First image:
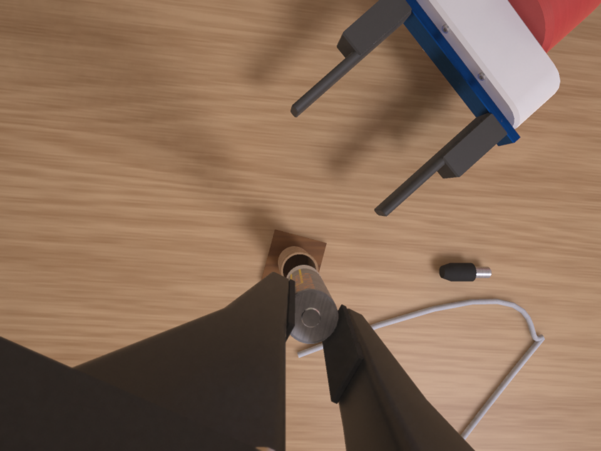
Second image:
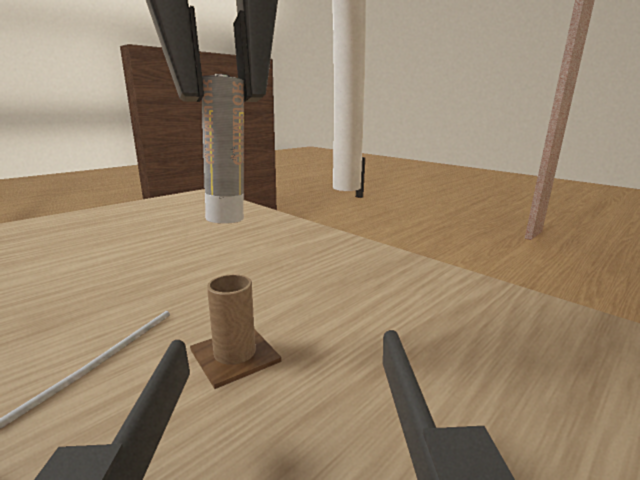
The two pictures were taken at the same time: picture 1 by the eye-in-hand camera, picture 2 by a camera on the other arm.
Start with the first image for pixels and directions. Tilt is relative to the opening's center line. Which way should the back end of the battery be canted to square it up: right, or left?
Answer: It should be canted right.

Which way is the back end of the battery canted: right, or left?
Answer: It's canted left.

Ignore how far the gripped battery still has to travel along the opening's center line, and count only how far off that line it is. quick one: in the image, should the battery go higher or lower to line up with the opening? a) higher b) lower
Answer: a

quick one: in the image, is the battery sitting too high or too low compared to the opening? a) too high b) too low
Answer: b

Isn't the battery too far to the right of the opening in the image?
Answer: No

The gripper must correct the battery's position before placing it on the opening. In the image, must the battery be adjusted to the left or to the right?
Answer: To the right

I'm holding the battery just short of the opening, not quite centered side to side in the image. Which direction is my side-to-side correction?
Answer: Rightward.
